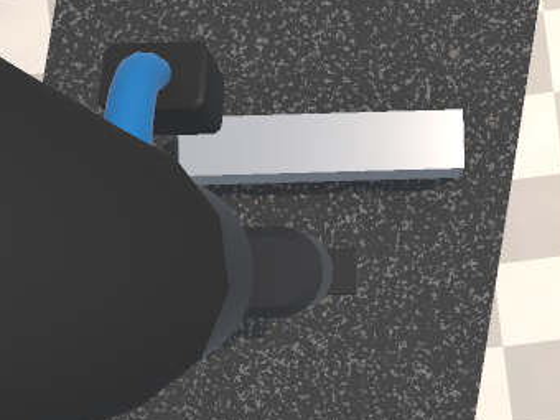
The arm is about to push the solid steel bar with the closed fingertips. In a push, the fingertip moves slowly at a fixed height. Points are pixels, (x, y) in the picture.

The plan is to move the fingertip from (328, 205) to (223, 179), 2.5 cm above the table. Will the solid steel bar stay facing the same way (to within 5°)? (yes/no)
yes
